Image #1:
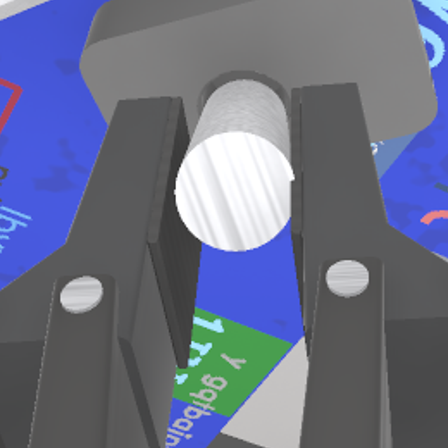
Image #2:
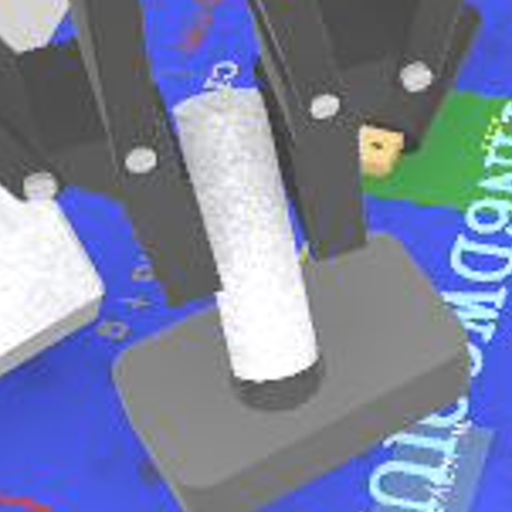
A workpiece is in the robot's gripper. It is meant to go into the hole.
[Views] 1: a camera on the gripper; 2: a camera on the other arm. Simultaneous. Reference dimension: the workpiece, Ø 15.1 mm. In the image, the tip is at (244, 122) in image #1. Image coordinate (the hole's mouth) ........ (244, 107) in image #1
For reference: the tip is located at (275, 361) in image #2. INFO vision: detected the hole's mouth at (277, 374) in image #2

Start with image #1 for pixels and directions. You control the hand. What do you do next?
Swing the workpiece's rear end 29° further from the camera, pivoting on its tip. Then push it straight in.
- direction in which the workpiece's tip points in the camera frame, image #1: [-0.01, -0.04, 1.00]
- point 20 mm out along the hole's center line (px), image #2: (259, 306)
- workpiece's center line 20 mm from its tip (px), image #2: (253, 258)
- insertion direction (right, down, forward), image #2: [0.01, 0.62, 0.78]
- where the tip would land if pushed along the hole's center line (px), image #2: (279, 374)
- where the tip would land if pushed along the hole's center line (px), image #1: (245, 108)
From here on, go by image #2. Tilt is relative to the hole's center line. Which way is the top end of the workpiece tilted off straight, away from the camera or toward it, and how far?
Away from the camera, 29 degrees
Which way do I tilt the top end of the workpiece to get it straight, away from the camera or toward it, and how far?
Toward the camera, 29 degrees
